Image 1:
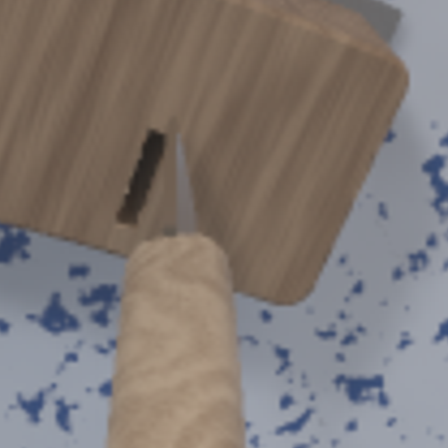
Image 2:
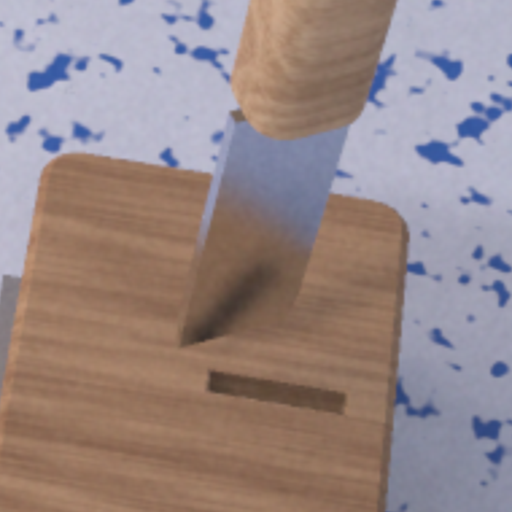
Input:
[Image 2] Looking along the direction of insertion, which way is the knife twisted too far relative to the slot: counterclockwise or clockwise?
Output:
counterclockwise

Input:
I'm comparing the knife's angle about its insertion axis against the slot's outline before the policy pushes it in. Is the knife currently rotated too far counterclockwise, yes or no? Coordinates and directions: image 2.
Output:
Yes.

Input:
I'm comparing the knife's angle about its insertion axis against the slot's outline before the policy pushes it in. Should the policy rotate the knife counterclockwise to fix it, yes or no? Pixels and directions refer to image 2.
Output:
No.

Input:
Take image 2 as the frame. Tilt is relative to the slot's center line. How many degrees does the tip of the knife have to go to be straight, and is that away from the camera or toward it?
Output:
2°, toward the camera

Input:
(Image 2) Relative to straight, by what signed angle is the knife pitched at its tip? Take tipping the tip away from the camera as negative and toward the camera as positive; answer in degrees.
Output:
-2°

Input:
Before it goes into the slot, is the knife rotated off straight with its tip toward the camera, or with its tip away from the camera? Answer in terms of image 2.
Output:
It's rotated with its tip away from the camera.

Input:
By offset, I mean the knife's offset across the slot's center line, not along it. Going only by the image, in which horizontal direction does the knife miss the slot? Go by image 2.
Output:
Leftward

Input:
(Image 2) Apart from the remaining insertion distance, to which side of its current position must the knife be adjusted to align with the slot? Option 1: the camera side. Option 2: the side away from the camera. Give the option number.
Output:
1
